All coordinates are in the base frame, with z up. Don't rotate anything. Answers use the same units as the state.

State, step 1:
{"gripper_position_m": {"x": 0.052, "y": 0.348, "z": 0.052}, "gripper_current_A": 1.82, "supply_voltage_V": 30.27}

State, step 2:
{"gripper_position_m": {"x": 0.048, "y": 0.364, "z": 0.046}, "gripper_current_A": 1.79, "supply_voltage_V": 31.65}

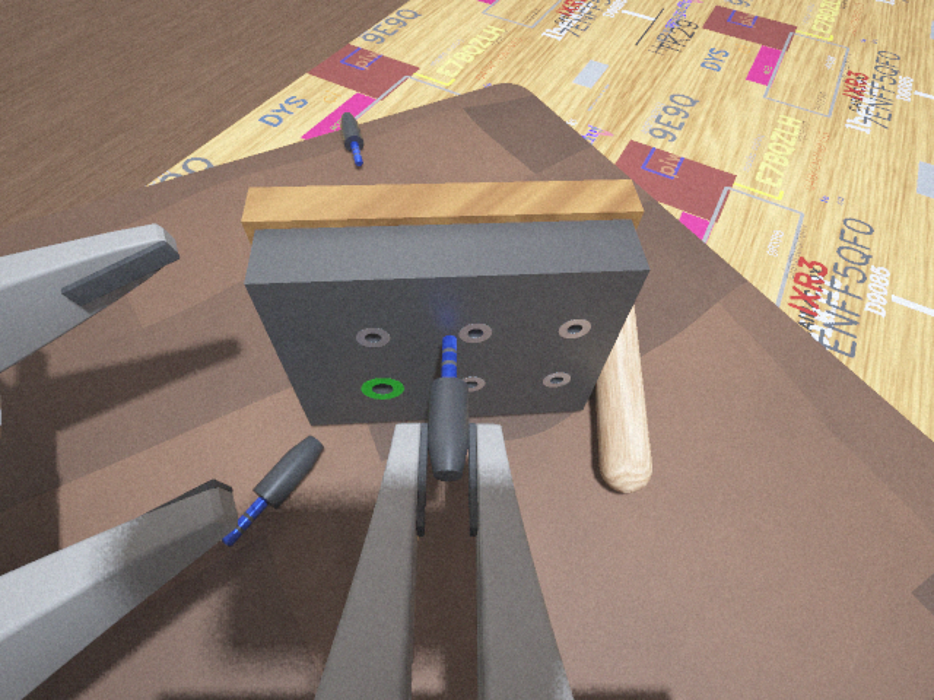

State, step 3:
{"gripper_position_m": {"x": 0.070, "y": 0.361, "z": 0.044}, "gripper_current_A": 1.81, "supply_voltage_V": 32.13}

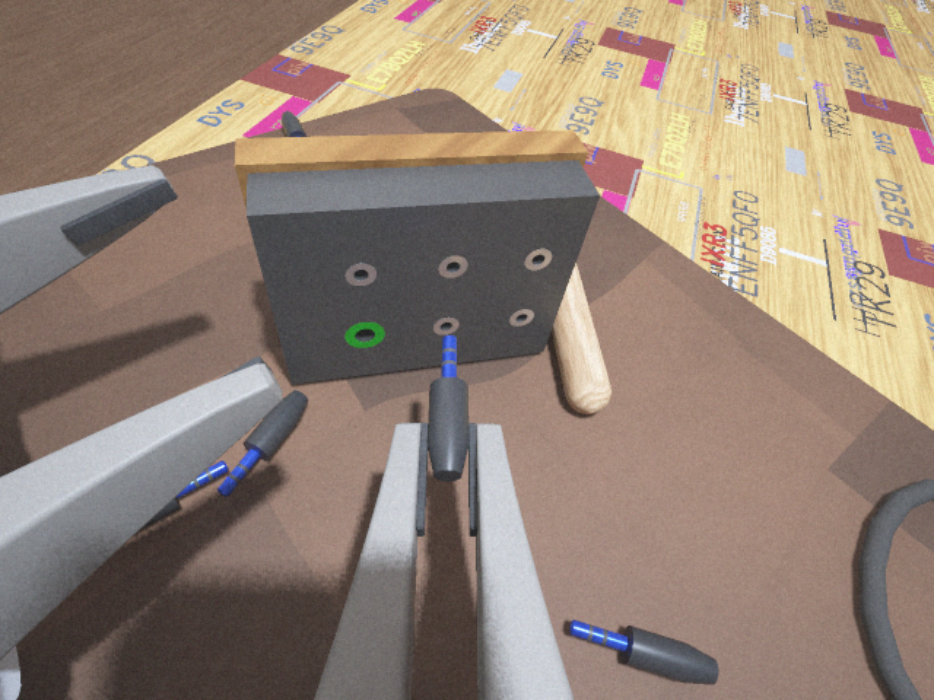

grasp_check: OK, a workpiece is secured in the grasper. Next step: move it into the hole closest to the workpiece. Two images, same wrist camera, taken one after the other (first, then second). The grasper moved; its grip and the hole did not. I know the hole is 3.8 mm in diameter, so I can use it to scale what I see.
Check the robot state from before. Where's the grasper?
{"x": 0.070, "y": 0.361, "z": 0.044}

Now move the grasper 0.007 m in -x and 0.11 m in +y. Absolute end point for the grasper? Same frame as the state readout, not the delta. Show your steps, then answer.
Now at {"x": 0.070, "y": 0.361, "z": 0.044}
Move by {"x": -0.007, "y": 0.110, "z": 0.000}
x: 0.070 - 0.007 = 0.063
y: 0.361 + 0.110 = 0.471
z: 0.044 + 0.000 = 0.044
Final answer: {"x": 0.063, "y": 0.471, "z": 0.044}
